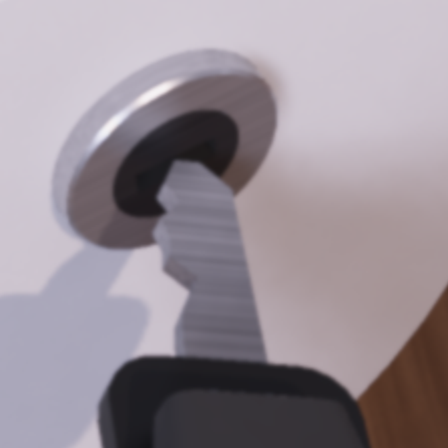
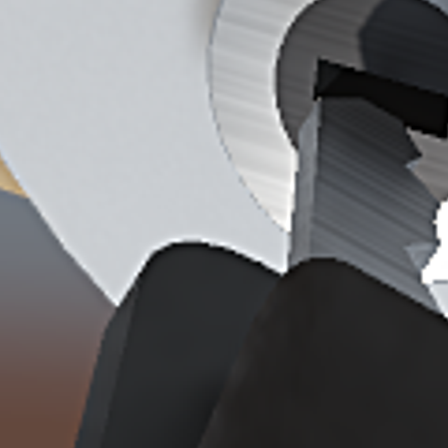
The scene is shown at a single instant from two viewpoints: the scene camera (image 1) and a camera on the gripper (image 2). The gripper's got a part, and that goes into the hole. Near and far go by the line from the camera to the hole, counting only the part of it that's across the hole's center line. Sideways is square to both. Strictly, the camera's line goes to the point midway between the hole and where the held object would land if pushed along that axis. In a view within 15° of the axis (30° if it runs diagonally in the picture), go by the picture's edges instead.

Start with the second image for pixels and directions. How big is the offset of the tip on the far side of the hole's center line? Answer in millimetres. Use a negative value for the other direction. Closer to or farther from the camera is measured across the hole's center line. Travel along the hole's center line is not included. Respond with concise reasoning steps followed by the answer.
The second image: tip at (372,125), hole at (382,98)
The first image: tip at (182,169), hole at (176,164)
Let g be the gap along the axis, d the offset away from the second image's camera, and s the offset to the right in the second image
s ≈ 0.6 mm
In the second image it looks 1.6 mm out along the axis: 0.5 g + 0.86 d = 1.6
In the first image it looks 0.8 mm out along the axis: 0.83 g - 0.36 d - 0.43 s = 0.8
Solving: g = 1.7 mm, d = 0.9 mm
Final answer: 0.9
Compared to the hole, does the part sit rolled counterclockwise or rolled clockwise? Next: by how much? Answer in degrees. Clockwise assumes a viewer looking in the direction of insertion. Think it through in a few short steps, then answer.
Across its tip, its midline runs from (354,115) to (390,135)
Matched to the hole, that would run from (351,123) to (393,128)
So it's rolled about 24° clockwise
Final answer: Clockwise, 24°
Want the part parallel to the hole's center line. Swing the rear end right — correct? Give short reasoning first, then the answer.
Tip at (372,125)
10 mm back along its center line: (371,209)
If it were straight, that would be at (308,195)
The difference has a component of 55.9 px right
At about 18.44 px/mm, that's 55.9 / 18.44 = 3.0 mm
Its rear end leans asin(3.0 / 10) = 17° that way, so its tip points left
Final answer: No
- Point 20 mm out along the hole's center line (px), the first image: (279,304)
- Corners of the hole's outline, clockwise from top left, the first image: (135,174), (214,136), (216,154), (137,192)
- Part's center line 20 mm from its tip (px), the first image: (215,334)
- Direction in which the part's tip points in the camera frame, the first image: [-0.17, -0.80, 0.58]
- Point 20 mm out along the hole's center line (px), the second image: (246,245)
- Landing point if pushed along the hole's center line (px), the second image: (381,115)
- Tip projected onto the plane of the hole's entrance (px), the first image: (174,158)
